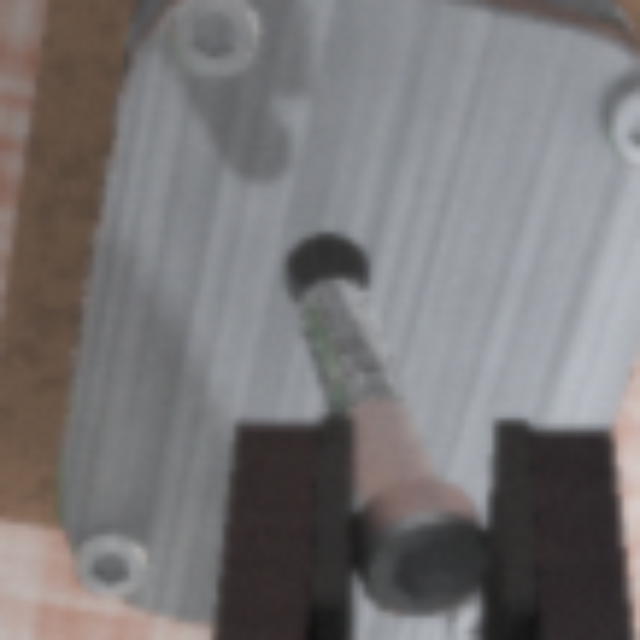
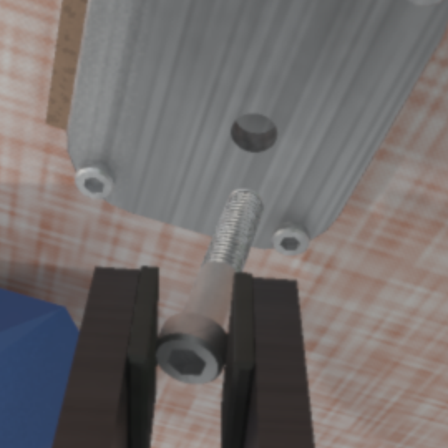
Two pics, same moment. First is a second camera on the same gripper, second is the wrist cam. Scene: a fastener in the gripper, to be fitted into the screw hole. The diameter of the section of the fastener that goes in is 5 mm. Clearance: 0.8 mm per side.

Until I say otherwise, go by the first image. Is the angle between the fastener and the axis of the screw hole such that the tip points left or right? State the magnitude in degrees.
7° left

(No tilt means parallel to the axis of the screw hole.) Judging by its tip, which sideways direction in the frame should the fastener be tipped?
Right

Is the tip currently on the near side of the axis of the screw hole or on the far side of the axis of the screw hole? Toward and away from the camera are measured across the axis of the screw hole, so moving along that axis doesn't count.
Near side

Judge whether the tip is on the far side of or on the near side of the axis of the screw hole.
Near side

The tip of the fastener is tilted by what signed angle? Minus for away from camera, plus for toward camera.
+7°
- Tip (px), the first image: (332, 308)
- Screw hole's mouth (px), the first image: (327, 274)
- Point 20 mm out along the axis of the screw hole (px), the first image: (341, 397)
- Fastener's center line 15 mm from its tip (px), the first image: (376, 429)
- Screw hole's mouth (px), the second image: (254, 133)
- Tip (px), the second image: (246, 203)
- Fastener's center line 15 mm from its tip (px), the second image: (219, 276)
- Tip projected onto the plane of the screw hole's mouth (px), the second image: (253, 147)
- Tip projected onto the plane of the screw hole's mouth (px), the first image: (324, 243)
